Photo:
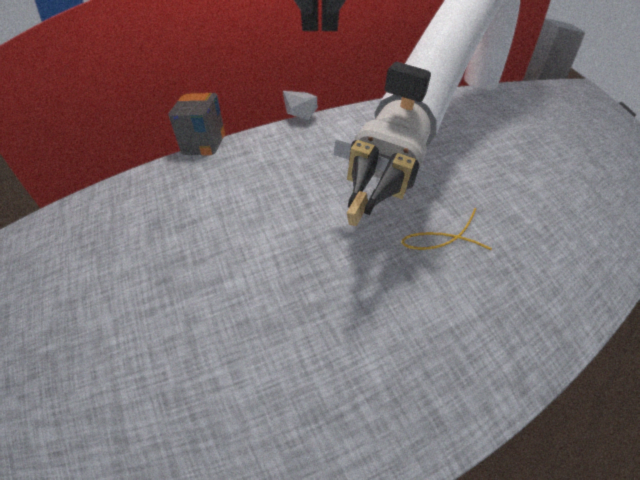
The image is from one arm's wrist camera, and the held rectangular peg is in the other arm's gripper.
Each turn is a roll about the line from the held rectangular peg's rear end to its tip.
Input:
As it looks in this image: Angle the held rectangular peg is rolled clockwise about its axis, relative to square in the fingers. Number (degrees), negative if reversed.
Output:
-16
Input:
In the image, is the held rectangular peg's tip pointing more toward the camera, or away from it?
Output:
toward
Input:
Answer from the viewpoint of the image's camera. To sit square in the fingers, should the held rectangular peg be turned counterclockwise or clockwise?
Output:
clockwise
